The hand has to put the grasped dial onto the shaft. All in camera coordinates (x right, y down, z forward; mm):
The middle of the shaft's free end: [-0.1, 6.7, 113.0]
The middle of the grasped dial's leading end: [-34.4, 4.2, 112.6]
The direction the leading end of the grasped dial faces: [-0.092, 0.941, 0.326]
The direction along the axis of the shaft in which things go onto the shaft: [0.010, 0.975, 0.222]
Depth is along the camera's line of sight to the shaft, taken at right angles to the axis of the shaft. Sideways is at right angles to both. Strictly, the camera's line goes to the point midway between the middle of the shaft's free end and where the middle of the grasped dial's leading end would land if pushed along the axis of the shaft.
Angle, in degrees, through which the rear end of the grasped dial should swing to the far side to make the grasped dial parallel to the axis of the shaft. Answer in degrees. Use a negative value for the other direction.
+7
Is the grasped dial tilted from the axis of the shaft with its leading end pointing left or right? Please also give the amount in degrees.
Left, 5 degrees
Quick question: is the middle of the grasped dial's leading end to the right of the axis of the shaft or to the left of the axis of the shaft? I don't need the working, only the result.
Left
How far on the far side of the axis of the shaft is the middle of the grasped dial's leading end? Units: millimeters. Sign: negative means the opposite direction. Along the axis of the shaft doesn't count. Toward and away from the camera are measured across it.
+5.7
